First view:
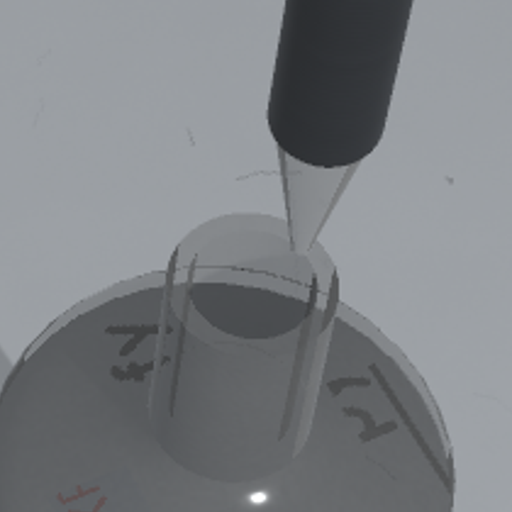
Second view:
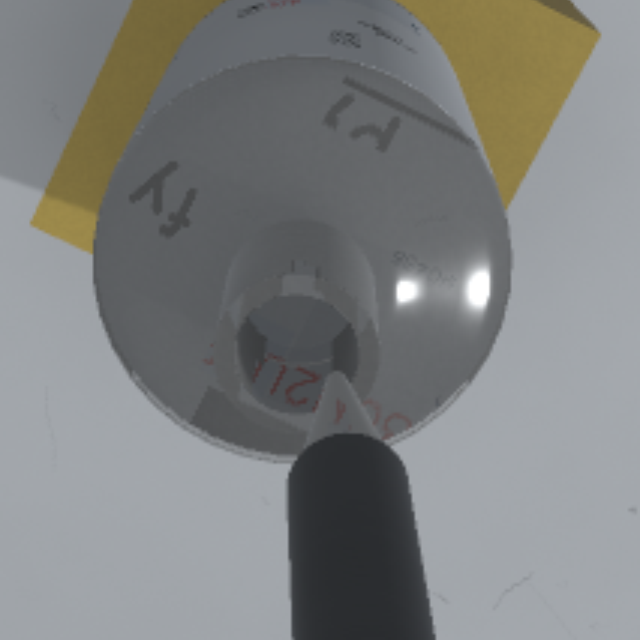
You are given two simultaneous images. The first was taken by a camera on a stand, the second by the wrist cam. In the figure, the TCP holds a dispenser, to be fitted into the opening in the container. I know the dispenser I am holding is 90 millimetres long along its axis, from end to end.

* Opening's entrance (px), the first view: (252, 284)
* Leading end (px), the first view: (300, 246)
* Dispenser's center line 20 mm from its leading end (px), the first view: (322, 133)
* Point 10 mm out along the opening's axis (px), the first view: (263, 223)
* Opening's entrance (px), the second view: (296, 355)
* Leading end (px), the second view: (336, 379)
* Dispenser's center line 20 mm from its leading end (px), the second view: (346, 473)
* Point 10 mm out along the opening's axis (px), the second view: (294, 387)
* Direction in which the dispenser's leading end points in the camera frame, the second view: [-0.02, -0.39, 0.92]
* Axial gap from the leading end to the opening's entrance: 9 mm
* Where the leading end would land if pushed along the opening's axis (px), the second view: (336, 350)
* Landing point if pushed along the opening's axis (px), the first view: (289, 302)

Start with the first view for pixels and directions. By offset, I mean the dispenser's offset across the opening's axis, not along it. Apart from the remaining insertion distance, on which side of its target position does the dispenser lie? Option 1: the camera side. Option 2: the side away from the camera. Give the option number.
1

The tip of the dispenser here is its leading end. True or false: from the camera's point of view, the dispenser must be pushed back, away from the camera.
True

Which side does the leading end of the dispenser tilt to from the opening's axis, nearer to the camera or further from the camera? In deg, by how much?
Further, 5°
